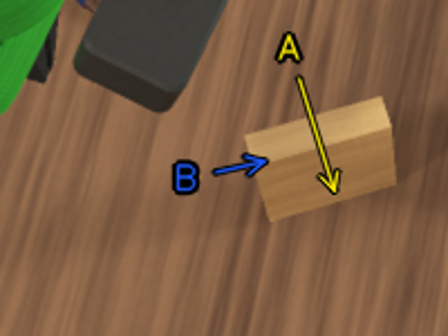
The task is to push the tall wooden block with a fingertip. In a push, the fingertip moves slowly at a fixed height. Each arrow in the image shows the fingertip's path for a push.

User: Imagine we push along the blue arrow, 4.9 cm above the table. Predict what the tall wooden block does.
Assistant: It slides along with almost no turn.
